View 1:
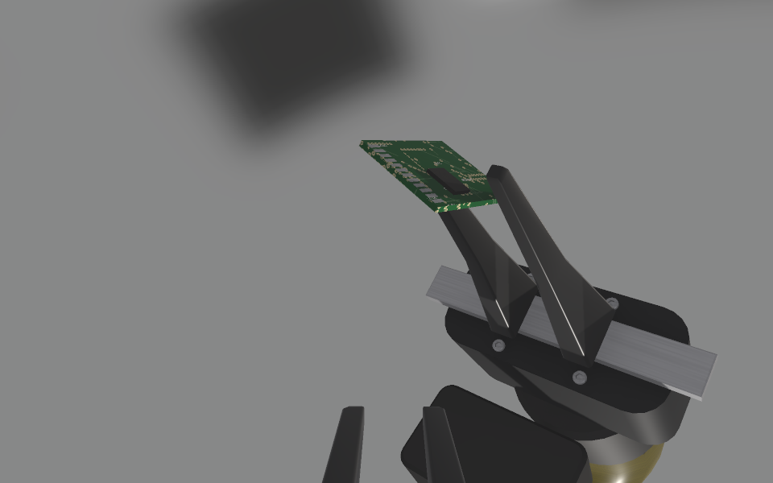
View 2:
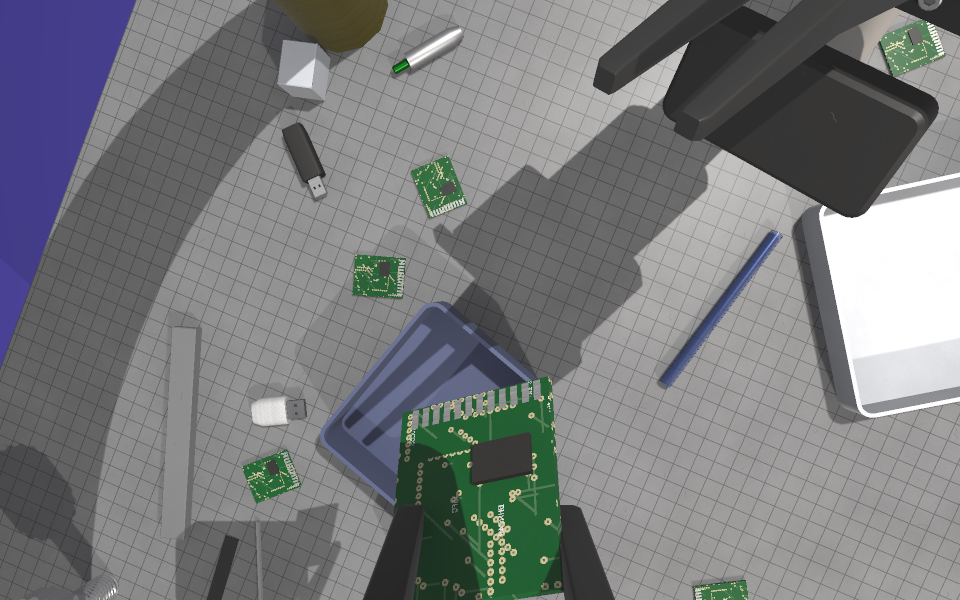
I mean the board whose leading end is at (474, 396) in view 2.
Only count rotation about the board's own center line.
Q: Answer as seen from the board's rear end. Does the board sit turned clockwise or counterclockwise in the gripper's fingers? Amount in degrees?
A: Counterclockwise, 25 degrees
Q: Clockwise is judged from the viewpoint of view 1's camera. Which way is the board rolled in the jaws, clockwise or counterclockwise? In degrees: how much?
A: Clockwise, 25 degrees
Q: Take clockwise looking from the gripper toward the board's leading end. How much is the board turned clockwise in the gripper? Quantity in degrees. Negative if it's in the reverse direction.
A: -25
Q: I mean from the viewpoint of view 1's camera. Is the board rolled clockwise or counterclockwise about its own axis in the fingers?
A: Clockwise
